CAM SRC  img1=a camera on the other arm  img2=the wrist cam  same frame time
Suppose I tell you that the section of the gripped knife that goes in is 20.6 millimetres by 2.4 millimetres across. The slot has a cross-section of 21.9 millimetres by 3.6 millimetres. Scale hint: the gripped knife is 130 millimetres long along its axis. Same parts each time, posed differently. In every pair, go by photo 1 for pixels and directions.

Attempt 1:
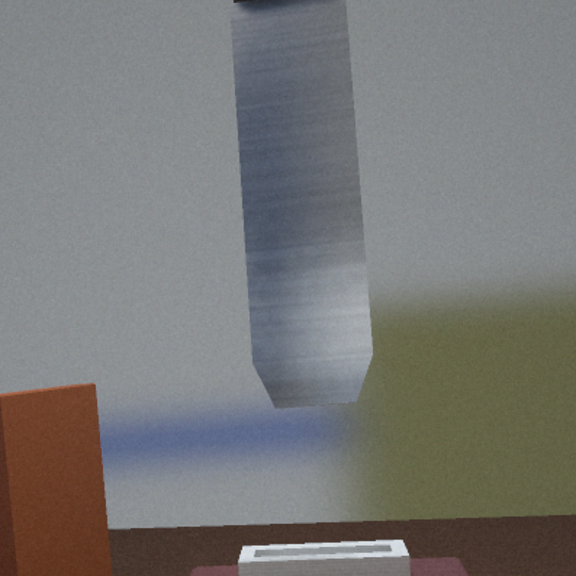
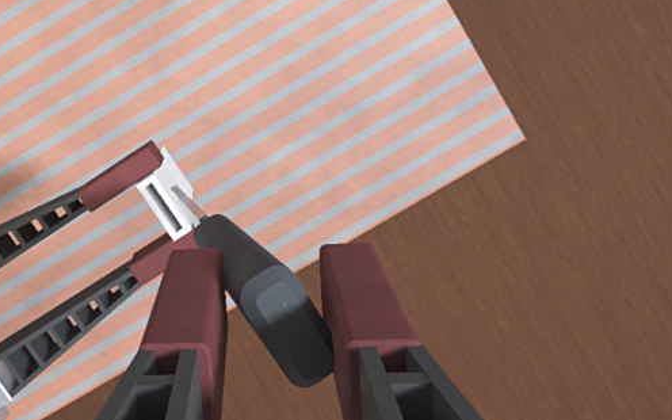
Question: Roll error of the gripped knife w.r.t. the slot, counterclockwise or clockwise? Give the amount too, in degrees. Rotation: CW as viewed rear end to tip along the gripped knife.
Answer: Clockwise, 2 deg

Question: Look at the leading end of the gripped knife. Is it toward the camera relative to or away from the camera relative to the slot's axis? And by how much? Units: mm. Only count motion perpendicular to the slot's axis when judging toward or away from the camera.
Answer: Away, 10.7 mm

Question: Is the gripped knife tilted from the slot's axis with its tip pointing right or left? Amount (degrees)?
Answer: Right, 1 deg
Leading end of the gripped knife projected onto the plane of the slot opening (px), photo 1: (323, 531)

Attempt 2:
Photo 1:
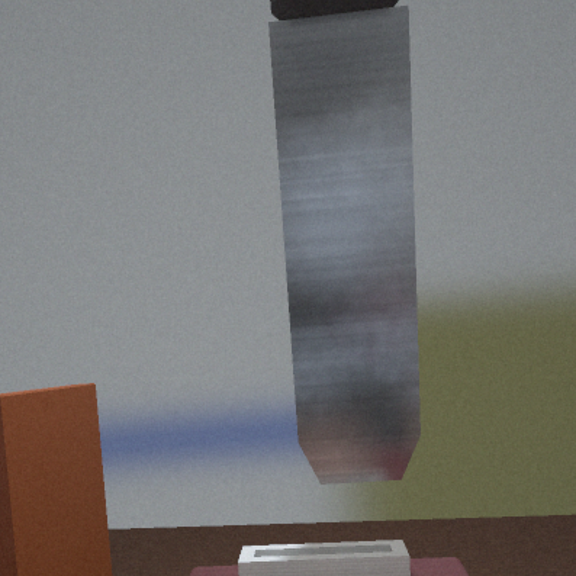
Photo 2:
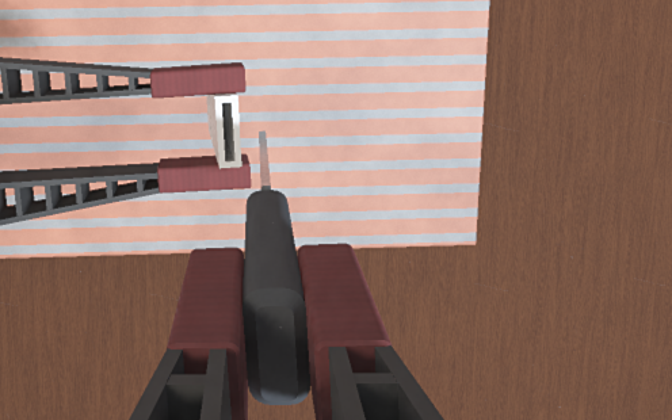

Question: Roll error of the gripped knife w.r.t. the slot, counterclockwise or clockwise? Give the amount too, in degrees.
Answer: Counterclockwise, 1 deg

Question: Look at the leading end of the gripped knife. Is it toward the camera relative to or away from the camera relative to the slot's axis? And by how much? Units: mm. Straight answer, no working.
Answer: Away, 11.4 mm

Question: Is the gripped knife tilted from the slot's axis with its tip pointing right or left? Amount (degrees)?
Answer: 0 deg
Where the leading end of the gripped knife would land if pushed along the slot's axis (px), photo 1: (363, 528)
